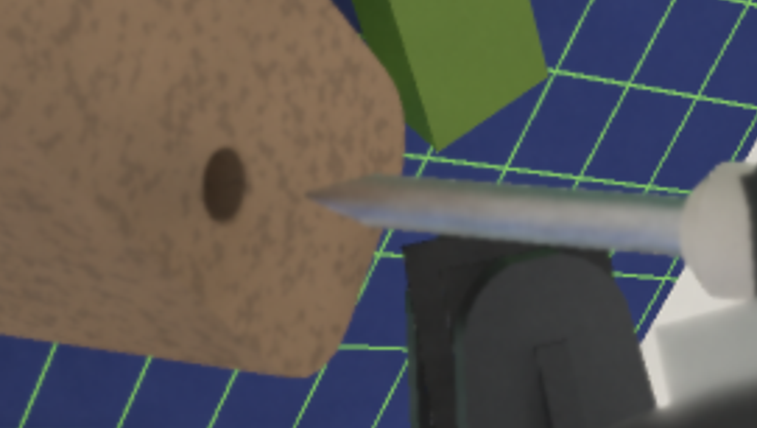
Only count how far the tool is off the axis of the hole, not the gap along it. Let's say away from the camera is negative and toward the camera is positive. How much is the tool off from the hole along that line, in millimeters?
-3.4 mm
